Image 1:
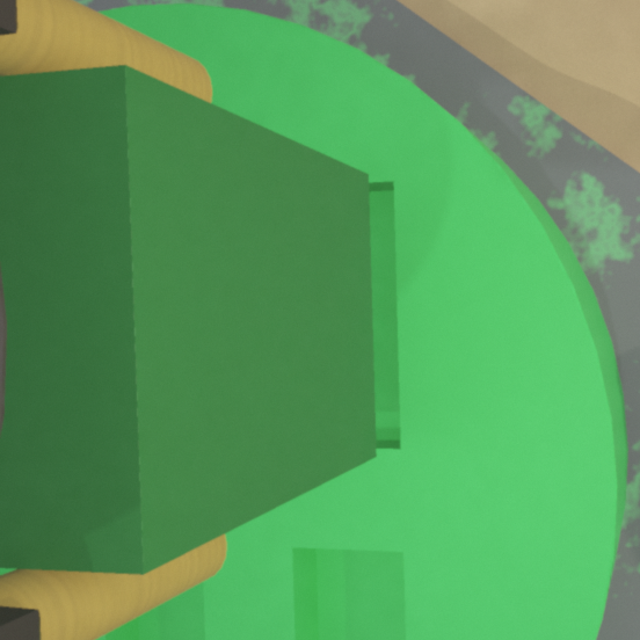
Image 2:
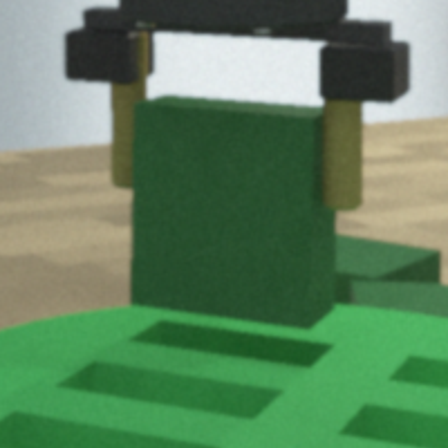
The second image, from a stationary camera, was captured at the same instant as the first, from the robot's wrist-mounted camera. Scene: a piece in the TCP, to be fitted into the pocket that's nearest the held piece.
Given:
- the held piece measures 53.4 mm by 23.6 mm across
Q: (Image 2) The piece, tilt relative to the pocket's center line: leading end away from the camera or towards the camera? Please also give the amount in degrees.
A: 0°
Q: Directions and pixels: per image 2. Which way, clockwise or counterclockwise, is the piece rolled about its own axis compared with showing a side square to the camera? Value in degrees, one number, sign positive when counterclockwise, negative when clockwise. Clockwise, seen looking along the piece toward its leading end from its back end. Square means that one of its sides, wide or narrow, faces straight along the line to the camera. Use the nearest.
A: -20
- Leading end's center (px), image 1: [314, 317]
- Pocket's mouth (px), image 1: [340, 316]
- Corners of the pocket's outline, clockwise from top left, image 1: [281, 187], [393, 181], [400, 449], [289, 447]
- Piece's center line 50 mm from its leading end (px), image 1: [98, 322]
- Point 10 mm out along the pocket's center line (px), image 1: [315, 317]
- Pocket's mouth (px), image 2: [231, 342]
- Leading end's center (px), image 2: [231, 307]
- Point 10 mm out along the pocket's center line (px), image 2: [232, 307]
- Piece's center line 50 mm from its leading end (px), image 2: [235, 132]
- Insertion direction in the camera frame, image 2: [-0.02, 1.00, 0.02]
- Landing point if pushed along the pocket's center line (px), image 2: [231, 342]
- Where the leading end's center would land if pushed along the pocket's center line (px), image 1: [340, 316]
